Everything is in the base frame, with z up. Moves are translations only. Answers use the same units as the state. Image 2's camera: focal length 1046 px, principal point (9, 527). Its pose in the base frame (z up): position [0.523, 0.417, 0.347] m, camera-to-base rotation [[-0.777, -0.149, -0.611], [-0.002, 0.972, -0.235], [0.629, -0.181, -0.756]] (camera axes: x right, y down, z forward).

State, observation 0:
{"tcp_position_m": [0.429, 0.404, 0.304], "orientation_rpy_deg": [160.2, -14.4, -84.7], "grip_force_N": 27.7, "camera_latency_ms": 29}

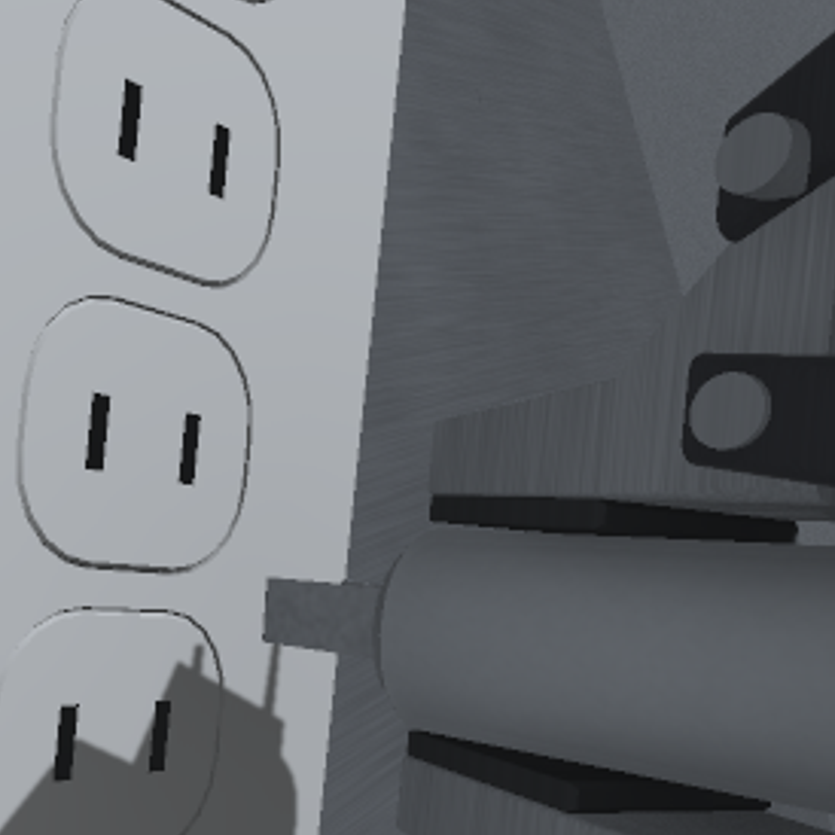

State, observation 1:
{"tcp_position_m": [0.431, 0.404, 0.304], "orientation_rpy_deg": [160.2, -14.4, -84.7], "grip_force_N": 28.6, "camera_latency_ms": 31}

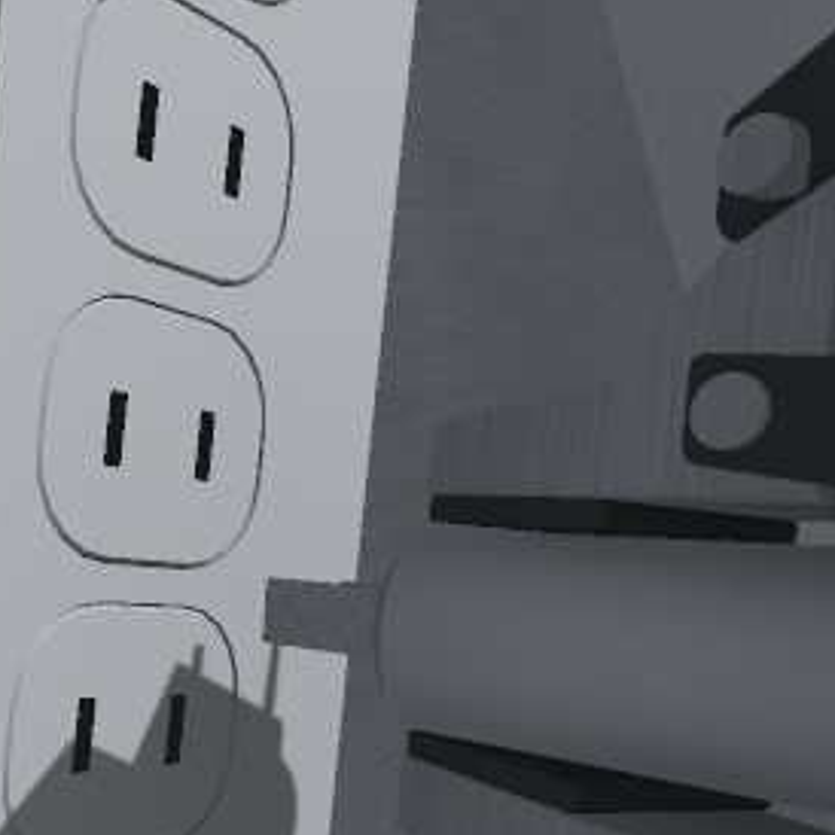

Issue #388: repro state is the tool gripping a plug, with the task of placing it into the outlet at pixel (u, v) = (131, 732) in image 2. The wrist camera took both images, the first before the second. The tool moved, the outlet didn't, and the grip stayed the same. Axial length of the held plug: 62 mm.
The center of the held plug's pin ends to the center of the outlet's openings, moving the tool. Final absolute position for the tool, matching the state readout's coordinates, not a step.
[0.446, 0.416, 0.294]
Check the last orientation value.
[160.2, -14.4, -84.7]
